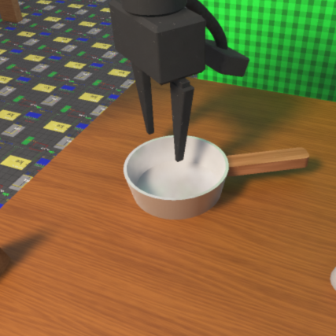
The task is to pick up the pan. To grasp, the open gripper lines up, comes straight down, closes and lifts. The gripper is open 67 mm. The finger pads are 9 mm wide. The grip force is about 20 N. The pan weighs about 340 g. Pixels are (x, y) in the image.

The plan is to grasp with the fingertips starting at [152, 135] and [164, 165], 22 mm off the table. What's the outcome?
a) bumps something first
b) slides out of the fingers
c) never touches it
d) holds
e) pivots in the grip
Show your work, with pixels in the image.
Way in: clear.
The fingers overlap it by 14 mm from their tips.
Width at the pads: 7 mm
Once gripped, the pads press on it about 15° from head-on.
Weight: about 340 g
Center of mass: [184, 179], 60 mm horizontally from the middle of where it's gripped
That's more twist than the pads can resist.
Answer: e
